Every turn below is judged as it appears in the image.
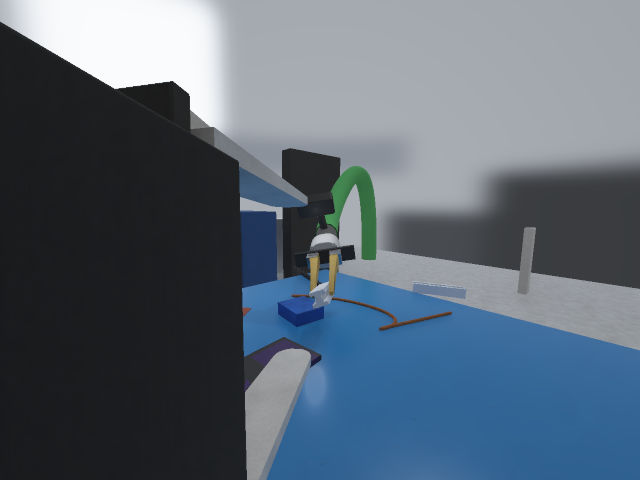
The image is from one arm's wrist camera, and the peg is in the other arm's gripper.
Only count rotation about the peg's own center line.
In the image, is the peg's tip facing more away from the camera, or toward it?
toward
